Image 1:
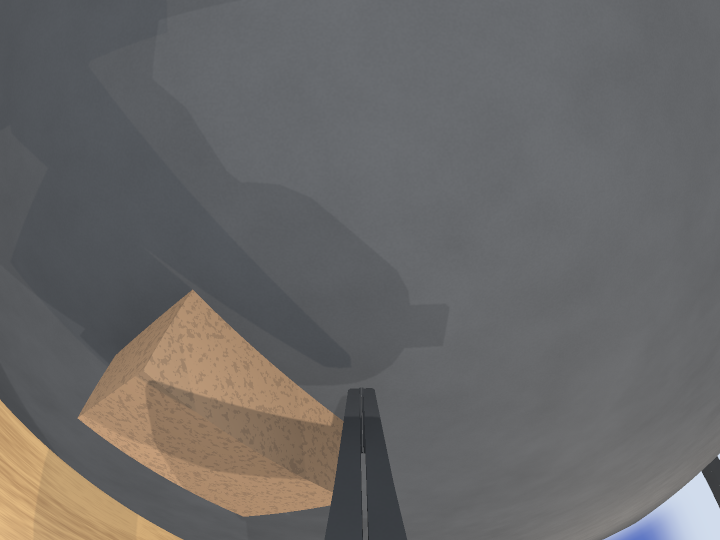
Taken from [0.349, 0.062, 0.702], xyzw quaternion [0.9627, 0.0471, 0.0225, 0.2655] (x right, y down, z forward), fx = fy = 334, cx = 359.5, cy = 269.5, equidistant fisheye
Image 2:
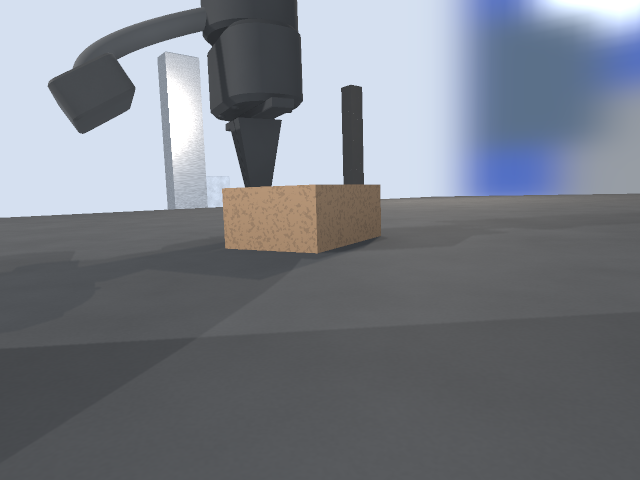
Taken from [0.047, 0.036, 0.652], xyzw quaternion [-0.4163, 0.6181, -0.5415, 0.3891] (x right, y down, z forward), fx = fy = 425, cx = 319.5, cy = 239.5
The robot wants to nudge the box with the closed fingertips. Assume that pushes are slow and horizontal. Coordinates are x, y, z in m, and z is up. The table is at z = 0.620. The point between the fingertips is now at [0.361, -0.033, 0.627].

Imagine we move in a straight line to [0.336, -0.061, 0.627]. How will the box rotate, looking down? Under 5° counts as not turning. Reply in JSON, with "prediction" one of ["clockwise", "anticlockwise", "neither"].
{"prediction": "clockwise"}

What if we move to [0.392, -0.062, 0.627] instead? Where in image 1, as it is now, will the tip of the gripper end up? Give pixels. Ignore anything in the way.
[427, 432]
